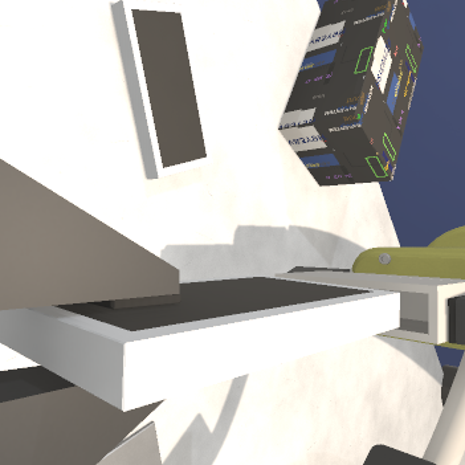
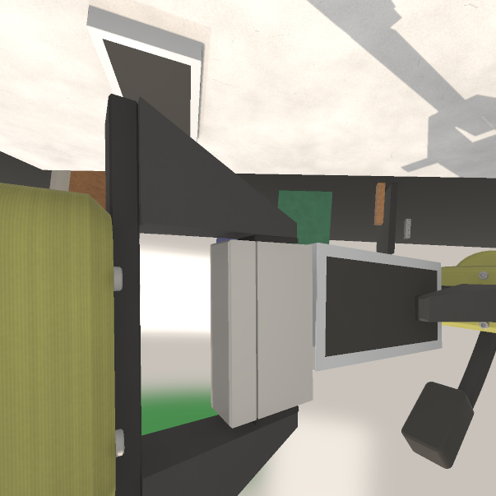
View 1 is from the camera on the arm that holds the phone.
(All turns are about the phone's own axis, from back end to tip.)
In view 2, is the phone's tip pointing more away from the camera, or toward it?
toward

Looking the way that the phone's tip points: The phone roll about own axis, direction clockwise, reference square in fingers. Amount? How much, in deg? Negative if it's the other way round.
2.5

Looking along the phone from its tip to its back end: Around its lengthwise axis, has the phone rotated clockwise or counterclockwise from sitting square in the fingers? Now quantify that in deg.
counterclockwise, 2.5 degrees

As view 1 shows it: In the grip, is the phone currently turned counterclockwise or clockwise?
clockwise
